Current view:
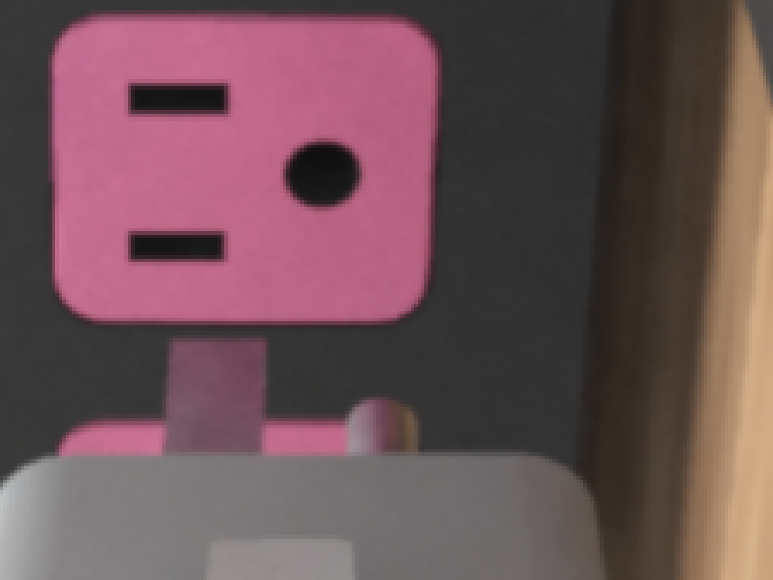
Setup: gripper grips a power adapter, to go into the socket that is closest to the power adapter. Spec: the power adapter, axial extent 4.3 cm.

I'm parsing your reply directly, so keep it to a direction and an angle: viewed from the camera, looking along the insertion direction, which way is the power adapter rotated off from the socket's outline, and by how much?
counterclockwise 1.8°
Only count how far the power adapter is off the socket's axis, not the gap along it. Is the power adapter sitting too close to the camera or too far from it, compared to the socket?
Too far
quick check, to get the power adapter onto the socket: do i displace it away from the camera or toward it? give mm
toward the camera, 6.1 mm
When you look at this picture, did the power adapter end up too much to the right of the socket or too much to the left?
right
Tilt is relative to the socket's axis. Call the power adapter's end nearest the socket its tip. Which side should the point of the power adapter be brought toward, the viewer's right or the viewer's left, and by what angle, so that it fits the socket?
The viewer's left, 2.3°
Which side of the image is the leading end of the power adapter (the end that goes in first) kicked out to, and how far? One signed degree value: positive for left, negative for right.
-2.3°
